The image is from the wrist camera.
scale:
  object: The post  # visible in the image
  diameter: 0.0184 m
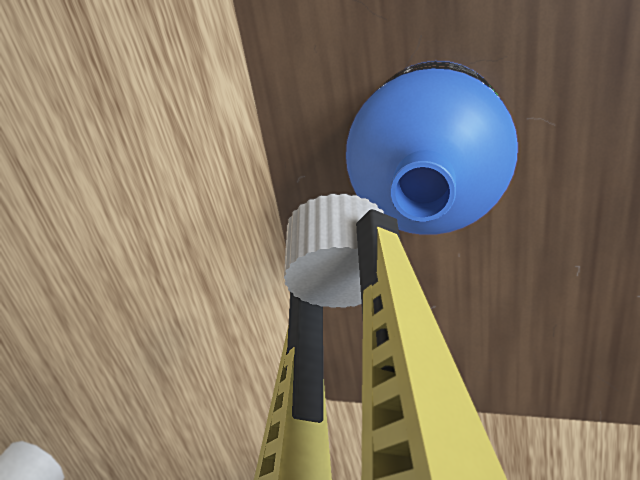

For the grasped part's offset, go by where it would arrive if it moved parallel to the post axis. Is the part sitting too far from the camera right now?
Yes

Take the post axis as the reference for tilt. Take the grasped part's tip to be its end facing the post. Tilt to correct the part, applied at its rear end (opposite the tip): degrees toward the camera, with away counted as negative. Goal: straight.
22°

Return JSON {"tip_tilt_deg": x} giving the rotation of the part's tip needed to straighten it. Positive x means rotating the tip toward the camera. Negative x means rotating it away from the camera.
{"tip_tilt_deg": -22}

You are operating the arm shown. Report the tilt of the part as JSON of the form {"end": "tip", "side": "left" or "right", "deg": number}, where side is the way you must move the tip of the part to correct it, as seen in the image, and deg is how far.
{"end": "tip", "side": "right", "deg": 19}

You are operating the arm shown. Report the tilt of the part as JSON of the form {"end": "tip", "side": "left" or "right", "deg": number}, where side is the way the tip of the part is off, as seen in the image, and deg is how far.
{"end": "tip", "side": "left", "deg": 19}

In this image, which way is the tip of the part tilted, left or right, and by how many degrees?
Left, 19 degrees

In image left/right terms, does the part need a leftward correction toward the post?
No

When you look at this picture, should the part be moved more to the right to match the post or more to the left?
right

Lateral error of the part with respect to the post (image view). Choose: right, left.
Left
